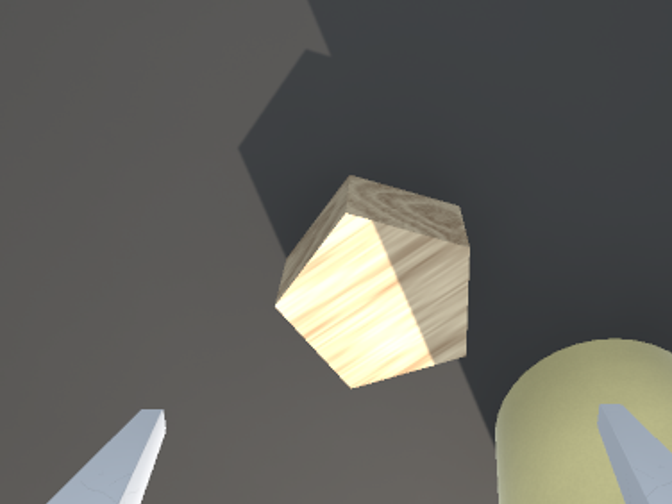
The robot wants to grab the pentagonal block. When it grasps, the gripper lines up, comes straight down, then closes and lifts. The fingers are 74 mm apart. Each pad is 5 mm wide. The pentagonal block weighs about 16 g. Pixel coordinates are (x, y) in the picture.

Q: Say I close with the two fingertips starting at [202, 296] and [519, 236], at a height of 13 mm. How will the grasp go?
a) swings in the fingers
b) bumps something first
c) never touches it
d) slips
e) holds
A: e
